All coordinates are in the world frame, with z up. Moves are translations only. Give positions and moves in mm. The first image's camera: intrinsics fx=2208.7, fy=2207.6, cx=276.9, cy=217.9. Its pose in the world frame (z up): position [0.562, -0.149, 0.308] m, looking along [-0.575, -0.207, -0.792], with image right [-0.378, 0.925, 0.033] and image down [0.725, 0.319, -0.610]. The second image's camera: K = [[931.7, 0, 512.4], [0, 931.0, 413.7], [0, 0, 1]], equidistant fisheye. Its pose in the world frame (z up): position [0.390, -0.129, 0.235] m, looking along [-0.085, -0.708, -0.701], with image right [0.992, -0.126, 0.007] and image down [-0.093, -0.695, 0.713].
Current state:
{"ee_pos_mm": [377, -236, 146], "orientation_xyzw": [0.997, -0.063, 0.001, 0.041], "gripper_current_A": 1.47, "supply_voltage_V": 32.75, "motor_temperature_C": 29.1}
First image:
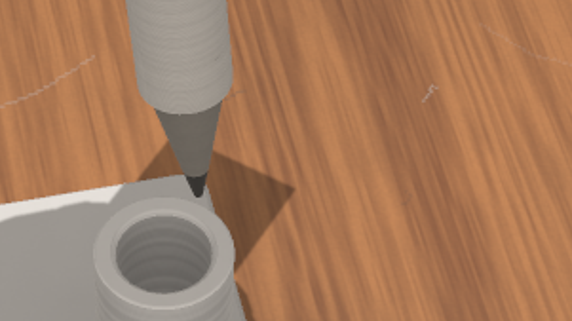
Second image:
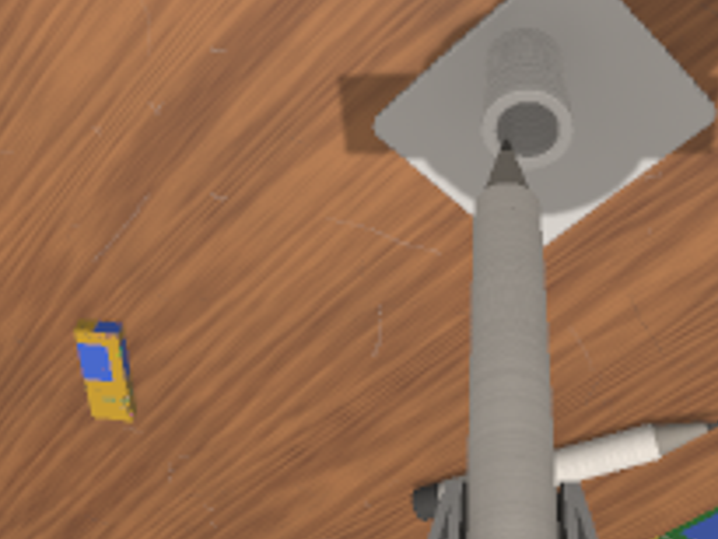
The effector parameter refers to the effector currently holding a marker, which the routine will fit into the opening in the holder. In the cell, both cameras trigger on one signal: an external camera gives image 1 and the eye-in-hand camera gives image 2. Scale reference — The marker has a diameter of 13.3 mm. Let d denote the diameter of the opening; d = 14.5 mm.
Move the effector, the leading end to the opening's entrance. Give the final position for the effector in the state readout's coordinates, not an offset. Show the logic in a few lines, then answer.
Now at [377, -236, 146]
Move by [5, -4, -10]
x: 377 + 5 = 382
y: -236 - 4 = -240
z: 146 - 10 = 136
Final answer: [382, -240, 136]
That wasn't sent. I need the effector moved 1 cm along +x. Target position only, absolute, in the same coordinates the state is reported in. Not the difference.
[387, -236, 146]
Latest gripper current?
1.47 A
